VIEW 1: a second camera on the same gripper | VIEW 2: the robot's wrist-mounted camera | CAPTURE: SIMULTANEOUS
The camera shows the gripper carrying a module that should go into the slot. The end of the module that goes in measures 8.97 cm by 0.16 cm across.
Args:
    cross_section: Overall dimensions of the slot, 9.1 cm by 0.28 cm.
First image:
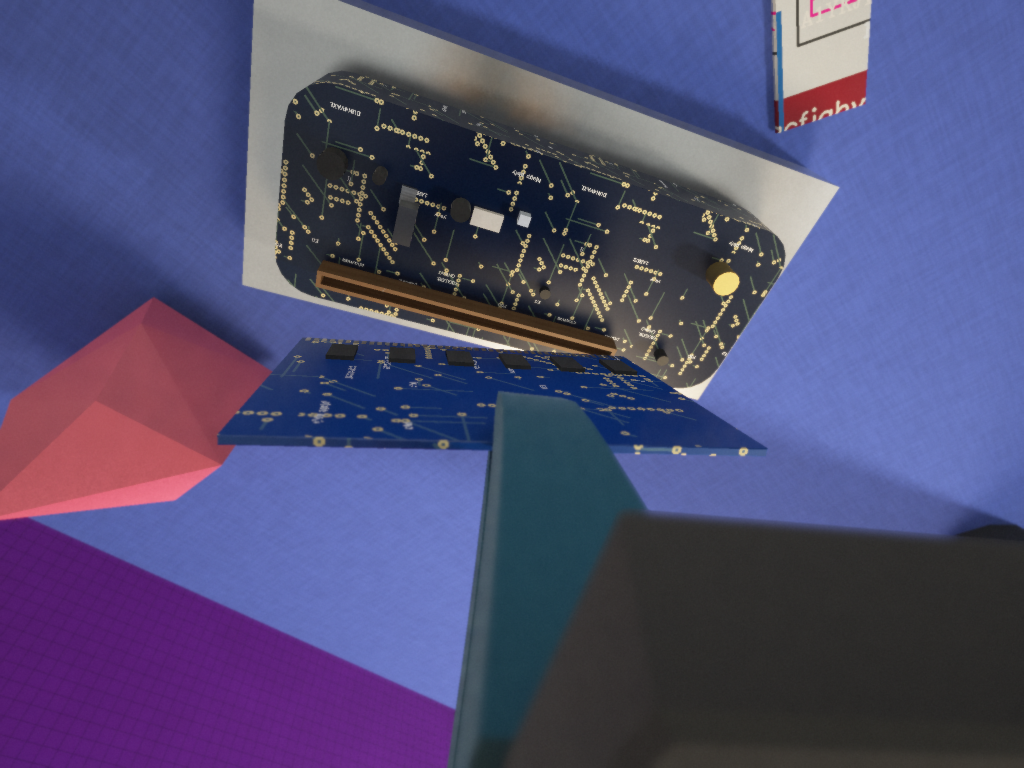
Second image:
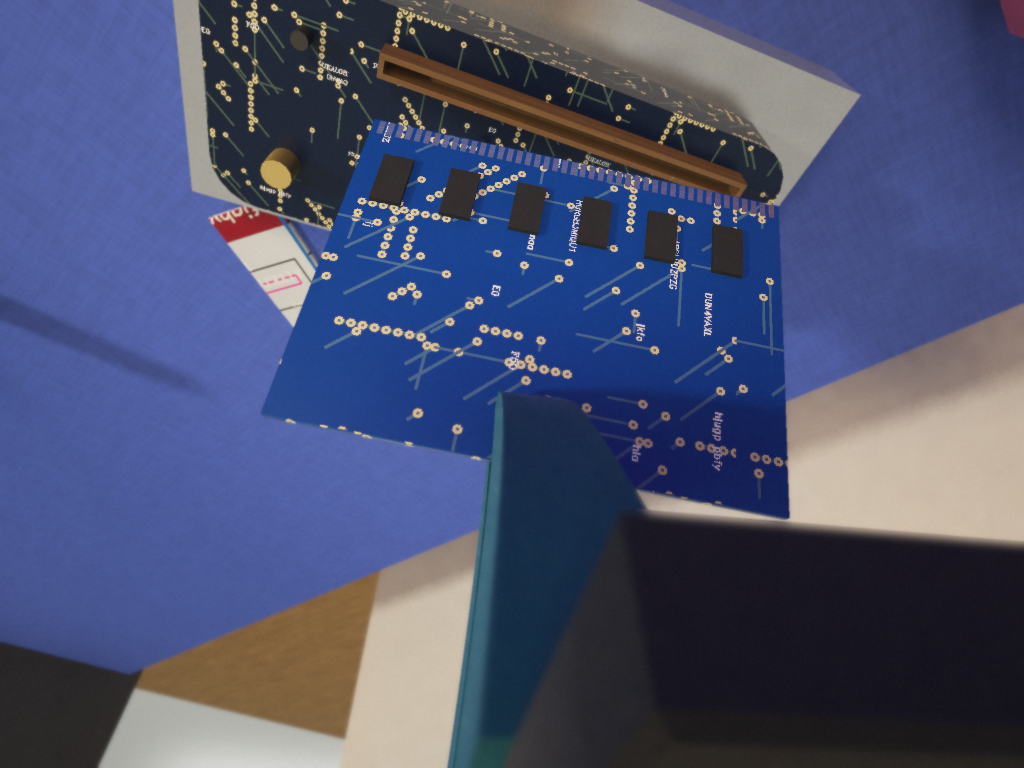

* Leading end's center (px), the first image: [472, 350]
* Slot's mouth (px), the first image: [474, 319]
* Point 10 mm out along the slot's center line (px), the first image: [473, 337]
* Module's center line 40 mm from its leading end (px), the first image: [493, 393]
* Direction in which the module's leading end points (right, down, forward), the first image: [-0.18, -0.29, 0.94]
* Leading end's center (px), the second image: [578, 165]
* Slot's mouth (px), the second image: [573, 134]
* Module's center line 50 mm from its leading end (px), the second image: [544, 368]
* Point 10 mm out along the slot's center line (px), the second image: [575, 152]
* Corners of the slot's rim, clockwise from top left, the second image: [389, 61], [736, 187], [730, 196], [387, 75]
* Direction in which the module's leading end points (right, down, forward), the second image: [0.17, -0.90, 0.41]
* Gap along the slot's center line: 16.7 mm
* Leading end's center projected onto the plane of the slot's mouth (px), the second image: [574, 134]
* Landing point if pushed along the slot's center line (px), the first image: [473, 319]
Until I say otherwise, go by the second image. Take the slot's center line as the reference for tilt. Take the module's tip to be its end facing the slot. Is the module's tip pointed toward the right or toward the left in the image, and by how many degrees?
Toward the right, 12°
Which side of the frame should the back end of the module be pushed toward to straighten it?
Right
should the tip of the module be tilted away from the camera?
yes
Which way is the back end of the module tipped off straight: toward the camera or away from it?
The back end is tipped away from the camera.
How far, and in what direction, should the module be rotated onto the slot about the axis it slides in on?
10 degrees clockwise
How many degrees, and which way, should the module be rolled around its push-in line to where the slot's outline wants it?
10° clockwise.
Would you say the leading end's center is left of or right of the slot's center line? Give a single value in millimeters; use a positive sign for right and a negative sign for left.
0.3
